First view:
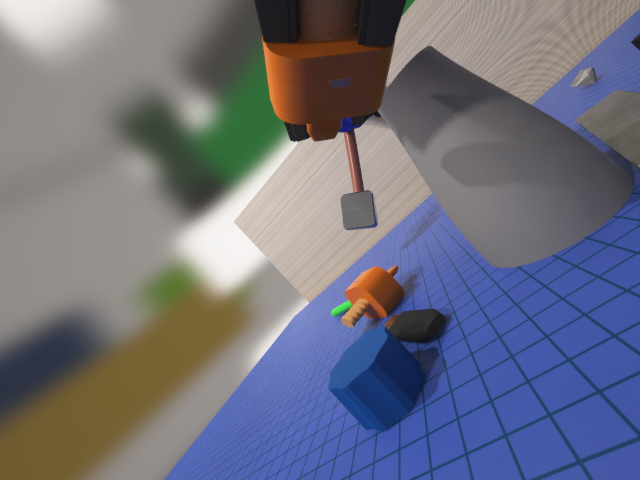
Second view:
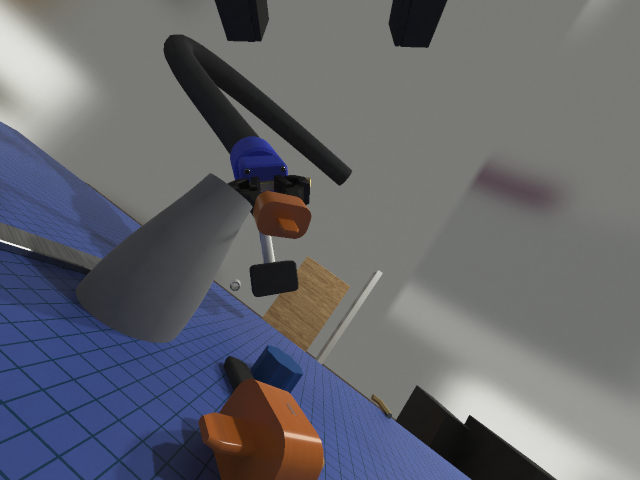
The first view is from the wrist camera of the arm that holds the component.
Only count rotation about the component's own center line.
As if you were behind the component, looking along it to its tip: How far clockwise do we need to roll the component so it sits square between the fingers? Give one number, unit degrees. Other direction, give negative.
+18
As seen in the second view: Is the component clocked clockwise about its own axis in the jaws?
Yes
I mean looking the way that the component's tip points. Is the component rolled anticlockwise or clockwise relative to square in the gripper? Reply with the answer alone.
Anticlockwise
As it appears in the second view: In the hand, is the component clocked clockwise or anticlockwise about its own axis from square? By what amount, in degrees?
Clockwise, 18°
